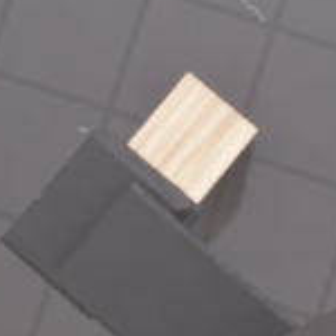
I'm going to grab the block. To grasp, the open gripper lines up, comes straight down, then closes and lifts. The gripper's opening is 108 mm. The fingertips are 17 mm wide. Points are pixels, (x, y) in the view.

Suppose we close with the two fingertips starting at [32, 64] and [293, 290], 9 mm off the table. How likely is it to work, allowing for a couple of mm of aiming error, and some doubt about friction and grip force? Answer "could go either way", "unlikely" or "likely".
likely
